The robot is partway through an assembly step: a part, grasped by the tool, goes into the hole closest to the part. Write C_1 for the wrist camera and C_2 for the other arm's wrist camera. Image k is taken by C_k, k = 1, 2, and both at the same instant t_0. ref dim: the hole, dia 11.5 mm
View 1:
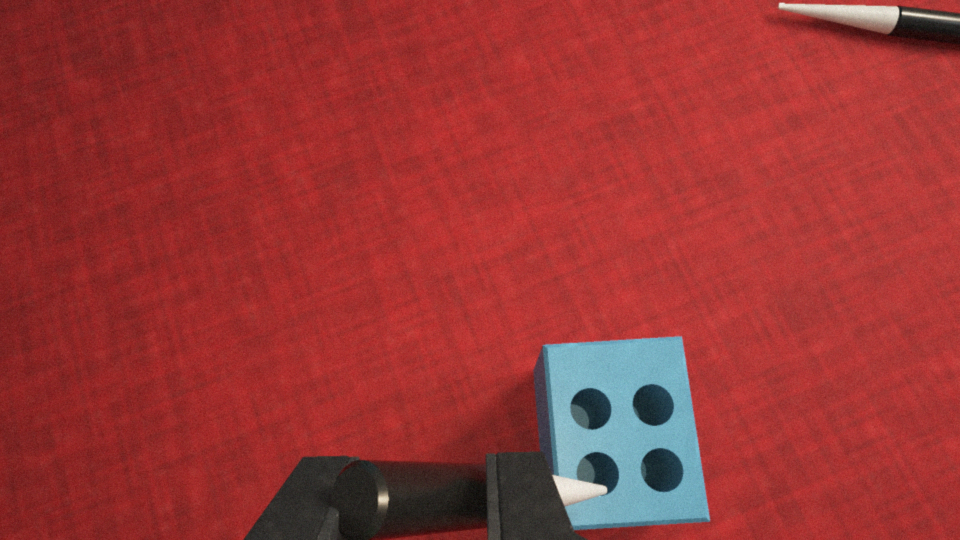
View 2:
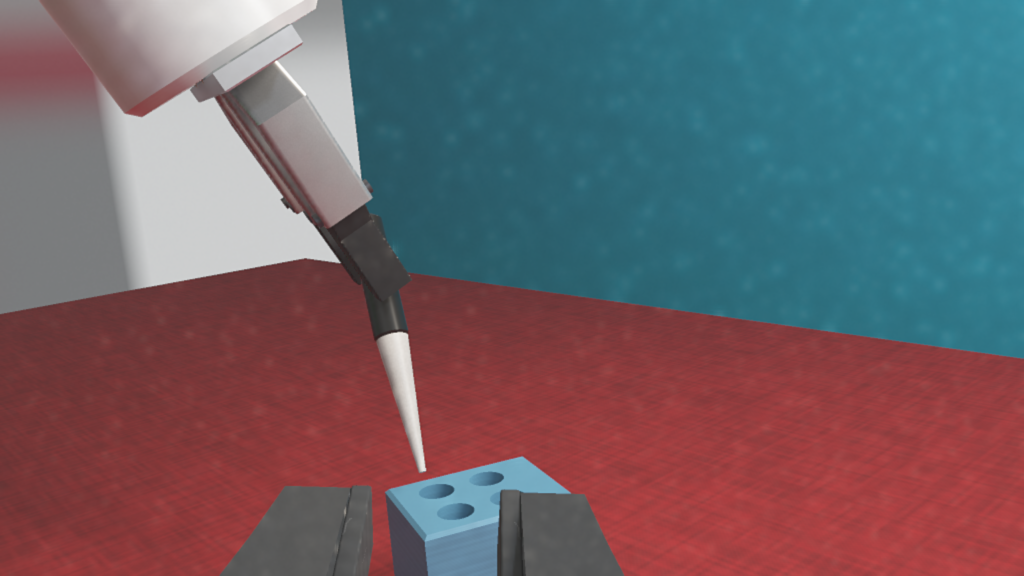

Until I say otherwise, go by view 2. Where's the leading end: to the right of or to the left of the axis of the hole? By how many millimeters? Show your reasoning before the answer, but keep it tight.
Leading end at (422, 472), hole at (436, 491)
Gap along the axis ≈ 7.5 mm
Pushed straight in, it lands at (424, 494)
Its miss has a component of 12.3 px to the left
Scale that way ≈ 3.16 px/mm
Offset = 12.3 / 3.16 = 3.9 mm
So: Left, 3.9 mm

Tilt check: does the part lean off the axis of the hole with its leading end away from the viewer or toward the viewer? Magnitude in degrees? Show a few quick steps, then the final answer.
If it were straight, the part would be seen about 68° from end-on
It's seen about 100° from end-on
Its rear end leans 100 - 68 = 32° away from the viewer, so its leading end points toward the viewer
So: Toward, 32°

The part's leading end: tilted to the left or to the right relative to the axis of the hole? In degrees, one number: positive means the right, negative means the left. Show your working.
Leading end at (422, 472)
50 mm back along its center line: (389, 326)
If it were straight, that would be at (406, 318)
The difference has a component of 19.4 px to the left
At about 3.15 px/mm, that's 19.4 / 3.15 = 6.2 mm
Its rear end leans asin(6.2 / 50) = 7° that way, so its leading end points to the right
So: 7

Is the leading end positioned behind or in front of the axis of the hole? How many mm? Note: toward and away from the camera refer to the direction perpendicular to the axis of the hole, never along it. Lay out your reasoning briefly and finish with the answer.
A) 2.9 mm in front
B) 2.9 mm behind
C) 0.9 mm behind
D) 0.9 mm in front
Leading end at (422, 472), hole at (436, 491)
Gap along the axis ≈ 7.5 mm
Pushed straight in, it lands at (424, 494)
Its miss has a component of 1.2 px toward the viewer
Scale that way ≈ 1.28 px/mm
Offset = 1.2 / 1.28 = 0.9 mm
So: D
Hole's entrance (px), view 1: (597, 473)
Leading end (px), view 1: (603, 490)
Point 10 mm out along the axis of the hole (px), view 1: (603, 473)
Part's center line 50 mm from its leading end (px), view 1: (499, 494)
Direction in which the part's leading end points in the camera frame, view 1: [0.56, 0.25, 0.79]
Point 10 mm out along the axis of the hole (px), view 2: (433, 461)
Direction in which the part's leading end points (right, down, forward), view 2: [0.26, 0.91, -0.33]
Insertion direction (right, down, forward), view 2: [0.08, 0.98, 0.20]
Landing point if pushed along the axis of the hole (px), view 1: (598, 489)

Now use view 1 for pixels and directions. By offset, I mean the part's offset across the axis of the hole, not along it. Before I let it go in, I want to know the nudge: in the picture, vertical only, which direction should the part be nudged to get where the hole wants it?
Up

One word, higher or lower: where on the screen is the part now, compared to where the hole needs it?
lower
